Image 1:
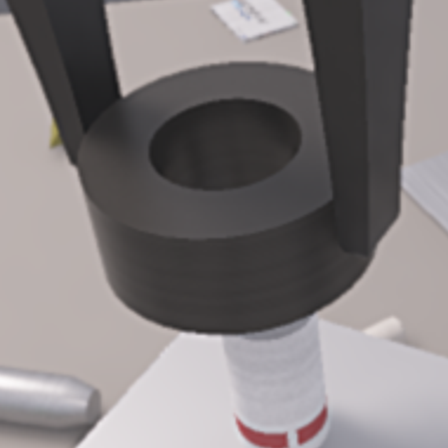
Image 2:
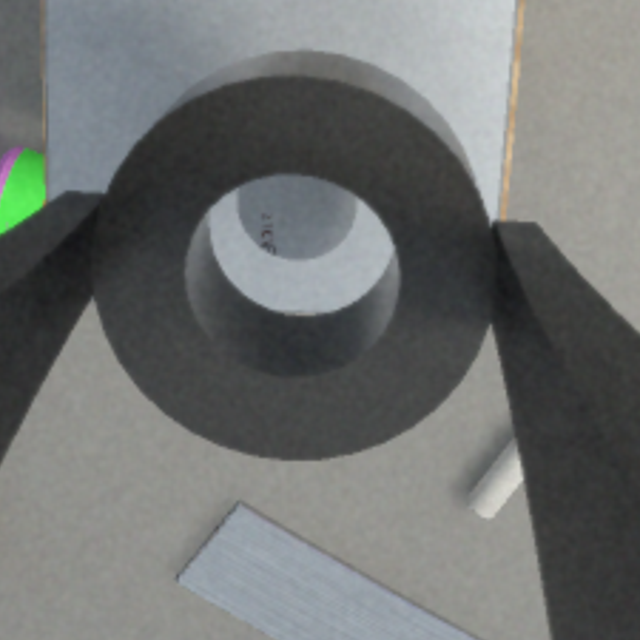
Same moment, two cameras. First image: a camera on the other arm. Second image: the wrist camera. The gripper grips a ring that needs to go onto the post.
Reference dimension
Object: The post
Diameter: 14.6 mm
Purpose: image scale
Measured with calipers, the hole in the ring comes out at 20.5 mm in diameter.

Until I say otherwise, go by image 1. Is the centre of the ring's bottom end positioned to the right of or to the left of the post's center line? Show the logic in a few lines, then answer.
Leading end at (241, 238), post at (267, 307)
Gap along the axis ≈ 13.9 mm
Pushed straight on, it lands at (252, 312)
Its miss has a component of 15.0 px to the left
Scale that way ≈ 6.79 px/mm
Offset = 15.0 / 6.79 = 2.2 mm
So: Left
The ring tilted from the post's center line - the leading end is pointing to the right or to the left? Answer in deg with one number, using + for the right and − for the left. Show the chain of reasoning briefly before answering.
Leading end at (241, 238)
10 mm back along its center line: (232, 183)
If it were straight, that would be at (233, 181)
The difference has a component of 1.3 px to the left
At about 7.38 px/mm, that's 1.3 / 7.38 = 0.2 mm
Its back end leans asin(0.2 / 10) = 1° that way, so its leading end points to the right
So: 1
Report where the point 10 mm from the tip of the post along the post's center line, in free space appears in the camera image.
(259, 255)
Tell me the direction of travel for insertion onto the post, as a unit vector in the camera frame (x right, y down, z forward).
[0.04, 0.79, 0.62]
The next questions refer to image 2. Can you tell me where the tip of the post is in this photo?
(296, 204)
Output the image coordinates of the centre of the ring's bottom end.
(302, 227)
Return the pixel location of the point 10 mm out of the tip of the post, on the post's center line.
(291, 231)
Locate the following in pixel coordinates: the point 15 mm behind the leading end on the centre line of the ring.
(293, 272)
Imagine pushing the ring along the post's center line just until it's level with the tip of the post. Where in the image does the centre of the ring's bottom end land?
(308, 190)
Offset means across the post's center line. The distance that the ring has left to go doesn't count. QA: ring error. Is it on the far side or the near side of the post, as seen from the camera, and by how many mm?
Near side, 2.0 mm
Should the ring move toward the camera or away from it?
away
